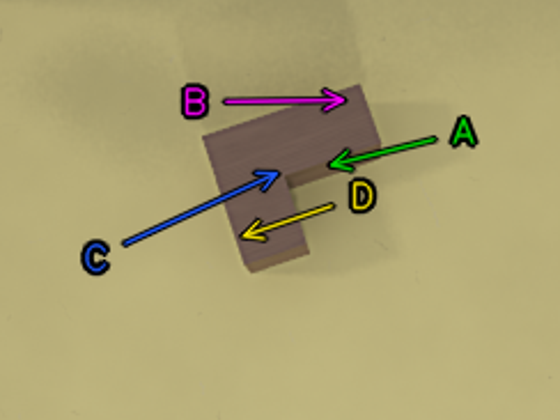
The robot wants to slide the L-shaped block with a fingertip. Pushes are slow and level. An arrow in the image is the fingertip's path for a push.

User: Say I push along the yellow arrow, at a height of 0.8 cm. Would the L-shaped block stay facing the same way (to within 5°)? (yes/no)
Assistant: no
